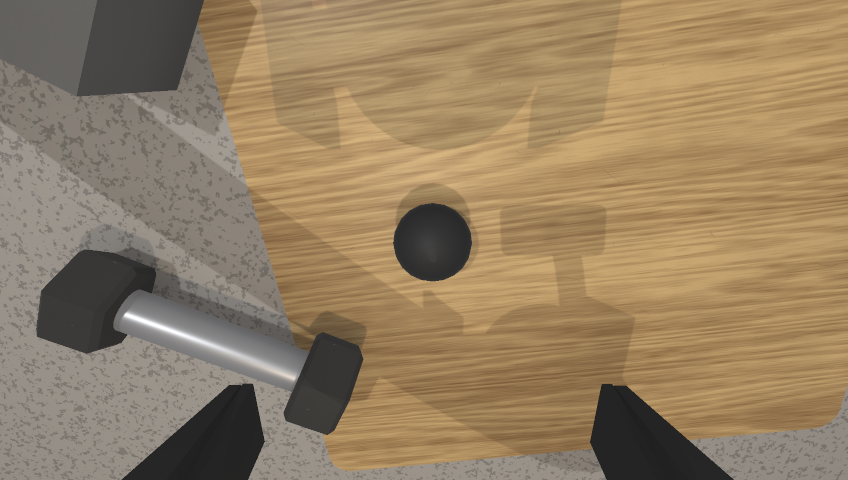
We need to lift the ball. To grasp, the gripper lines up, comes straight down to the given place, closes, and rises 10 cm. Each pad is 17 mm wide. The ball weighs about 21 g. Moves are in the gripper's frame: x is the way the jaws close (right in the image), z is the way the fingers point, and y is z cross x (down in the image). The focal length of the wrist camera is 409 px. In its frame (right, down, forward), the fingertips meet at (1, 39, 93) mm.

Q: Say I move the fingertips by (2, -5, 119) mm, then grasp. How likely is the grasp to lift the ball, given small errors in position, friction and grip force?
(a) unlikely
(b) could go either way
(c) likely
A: b

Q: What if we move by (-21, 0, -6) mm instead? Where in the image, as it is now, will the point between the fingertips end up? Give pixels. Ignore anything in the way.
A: (330, 434)

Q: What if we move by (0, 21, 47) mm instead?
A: (426, 356)
